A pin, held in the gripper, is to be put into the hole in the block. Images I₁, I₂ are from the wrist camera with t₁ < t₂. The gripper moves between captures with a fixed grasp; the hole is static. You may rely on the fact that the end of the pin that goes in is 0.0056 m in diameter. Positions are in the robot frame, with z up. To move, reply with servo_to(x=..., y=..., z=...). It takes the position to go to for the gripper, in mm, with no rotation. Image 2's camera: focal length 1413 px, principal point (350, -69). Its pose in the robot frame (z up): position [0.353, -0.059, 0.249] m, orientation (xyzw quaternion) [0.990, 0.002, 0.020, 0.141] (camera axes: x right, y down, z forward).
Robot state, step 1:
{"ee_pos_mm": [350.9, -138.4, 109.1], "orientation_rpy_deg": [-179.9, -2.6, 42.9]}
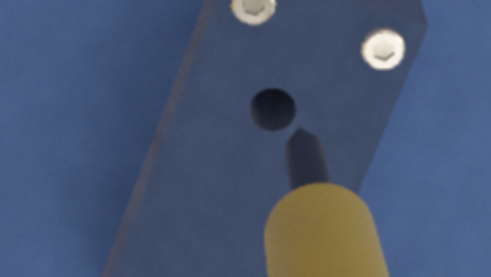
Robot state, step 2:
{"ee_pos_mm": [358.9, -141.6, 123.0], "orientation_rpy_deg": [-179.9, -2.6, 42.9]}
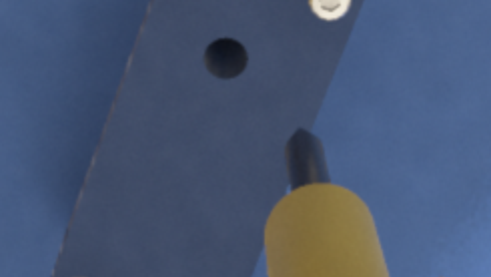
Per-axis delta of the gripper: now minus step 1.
[8.0, -3.2, 13.9]

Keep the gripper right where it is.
servo_to(x=358.9, y=-141.6, z=123.0)
